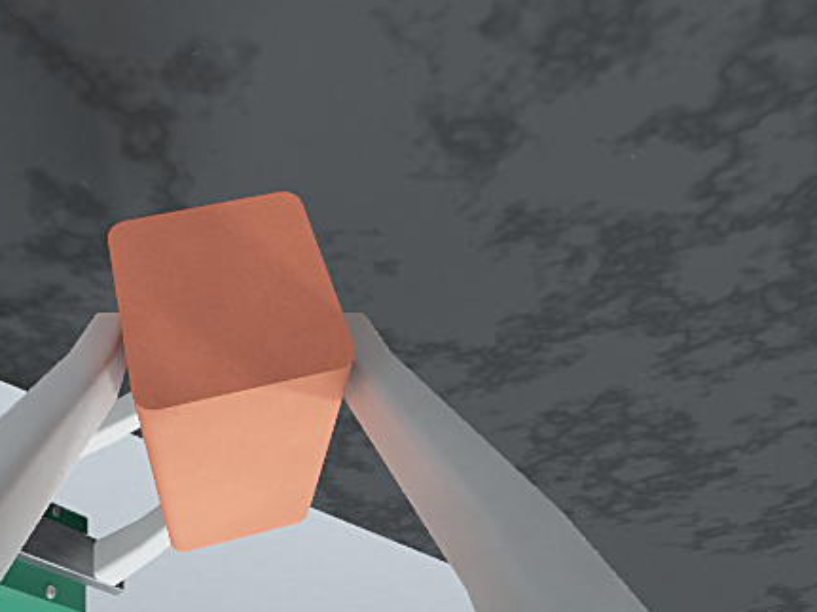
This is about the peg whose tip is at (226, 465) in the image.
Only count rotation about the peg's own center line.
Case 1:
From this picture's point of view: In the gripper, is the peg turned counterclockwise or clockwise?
counterclockwise
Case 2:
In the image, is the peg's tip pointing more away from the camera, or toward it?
away
